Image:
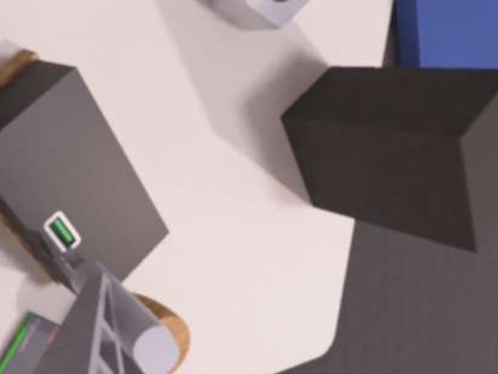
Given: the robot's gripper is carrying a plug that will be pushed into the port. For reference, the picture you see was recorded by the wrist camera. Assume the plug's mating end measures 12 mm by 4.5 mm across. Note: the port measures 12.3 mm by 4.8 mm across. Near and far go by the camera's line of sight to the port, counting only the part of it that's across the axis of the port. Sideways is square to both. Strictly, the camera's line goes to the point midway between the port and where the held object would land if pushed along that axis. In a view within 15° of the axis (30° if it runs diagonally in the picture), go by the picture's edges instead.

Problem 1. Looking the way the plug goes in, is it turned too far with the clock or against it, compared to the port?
With it
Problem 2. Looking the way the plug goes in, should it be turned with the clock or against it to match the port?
Against it
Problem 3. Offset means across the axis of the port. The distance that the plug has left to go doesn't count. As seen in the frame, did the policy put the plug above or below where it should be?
Below
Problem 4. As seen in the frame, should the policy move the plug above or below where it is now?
Above
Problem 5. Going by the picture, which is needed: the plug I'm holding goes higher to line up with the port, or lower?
higher
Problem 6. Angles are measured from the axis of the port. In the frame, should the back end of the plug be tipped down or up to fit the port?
up
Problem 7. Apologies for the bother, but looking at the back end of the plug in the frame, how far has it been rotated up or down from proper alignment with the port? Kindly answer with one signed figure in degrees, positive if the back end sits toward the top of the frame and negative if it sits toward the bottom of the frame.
-6°
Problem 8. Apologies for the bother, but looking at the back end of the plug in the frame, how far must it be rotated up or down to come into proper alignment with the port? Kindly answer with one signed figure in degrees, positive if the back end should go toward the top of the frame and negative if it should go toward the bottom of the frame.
+6°
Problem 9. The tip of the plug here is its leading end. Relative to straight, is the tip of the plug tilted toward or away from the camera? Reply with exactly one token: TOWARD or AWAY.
AWAY
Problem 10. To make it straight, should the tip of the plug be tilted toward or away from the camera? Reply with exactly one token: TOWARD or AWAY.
TOWARD
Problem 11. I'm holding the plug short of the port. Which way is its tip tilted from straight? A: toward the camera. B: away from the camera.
B
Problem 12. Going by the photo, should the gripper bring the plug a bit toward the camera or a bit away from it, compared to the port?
A bit toward the camera, 4.6 mm.
